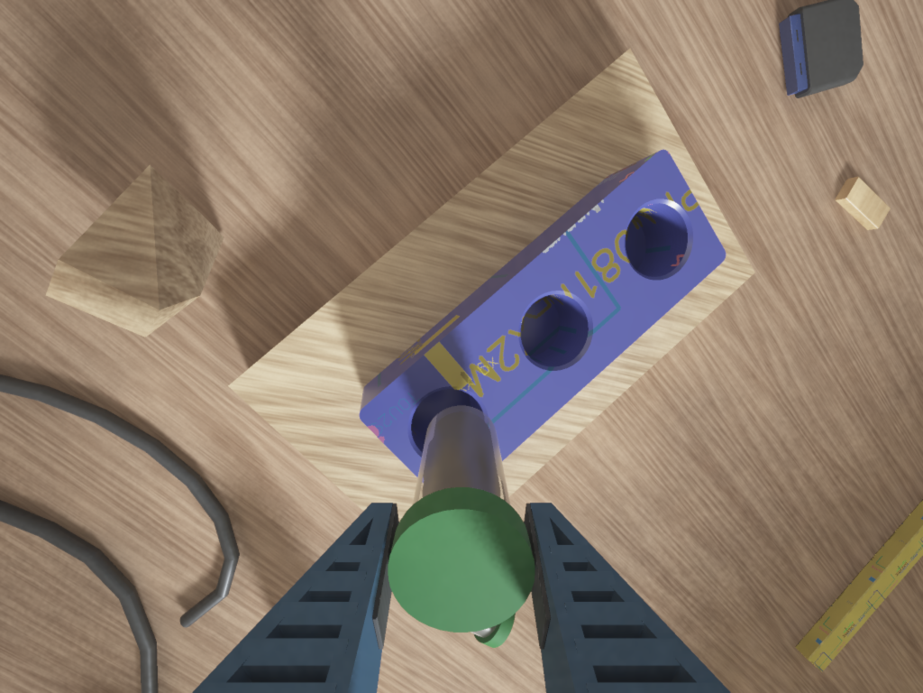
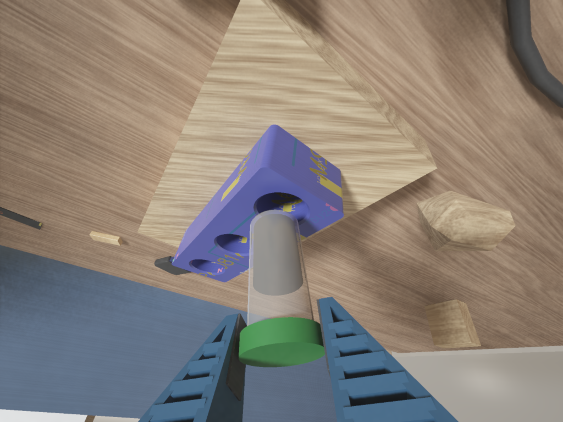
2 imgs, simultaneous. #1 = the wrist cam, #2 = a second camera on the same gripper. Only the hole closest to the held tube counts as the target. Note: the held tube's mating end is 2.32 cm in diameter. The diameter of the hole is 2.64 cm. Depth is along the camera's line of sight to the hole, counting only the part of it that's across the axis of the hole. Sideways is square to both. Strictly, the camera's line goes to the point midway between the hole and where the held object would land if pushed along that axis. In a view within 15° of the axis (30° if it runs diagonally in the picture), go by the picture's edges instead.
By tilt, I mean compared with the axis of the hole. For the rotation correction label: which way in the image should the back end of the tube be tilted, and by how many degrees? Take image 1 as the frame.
Right, 13°
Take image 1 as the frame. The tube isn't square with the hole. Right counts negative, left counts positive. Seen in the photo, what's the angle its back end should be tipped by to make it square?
-13°
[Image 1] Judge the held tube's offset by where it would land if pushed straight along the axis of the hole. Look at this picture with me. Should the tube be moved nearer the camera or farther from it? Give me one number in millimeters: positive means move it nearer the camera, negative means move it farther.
+1.8 mm
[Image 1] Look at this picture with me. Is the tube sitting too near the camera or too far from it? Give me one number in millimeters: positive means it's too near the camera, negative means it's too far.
-1.8 mm
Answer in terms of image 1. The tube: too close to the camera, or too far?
Too far
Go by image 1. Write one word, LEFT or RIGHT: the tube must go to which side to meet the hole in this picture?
LEFT
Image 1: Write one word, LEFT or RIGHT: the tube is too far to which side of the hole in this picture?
RIGHT
